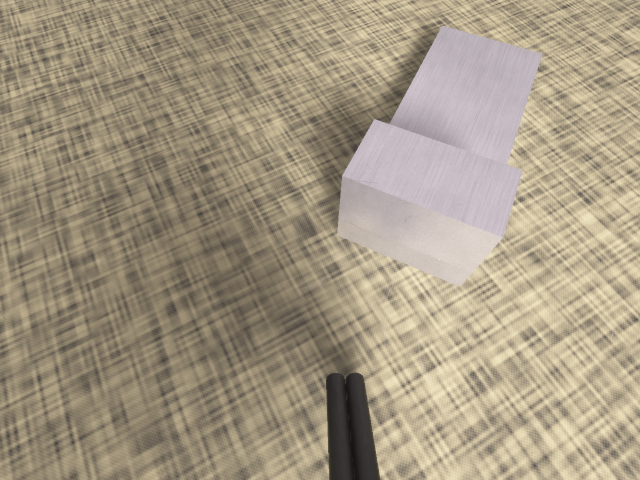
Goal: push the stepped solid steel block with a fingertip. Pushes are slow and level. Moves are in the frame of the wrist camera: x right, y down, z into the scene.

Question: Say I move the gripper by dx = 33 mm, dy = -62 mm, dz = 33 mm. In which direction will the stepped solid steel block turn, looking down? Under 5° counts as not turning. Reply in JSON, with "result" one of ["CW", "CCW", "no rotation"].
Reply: {"result": "no rotation"}
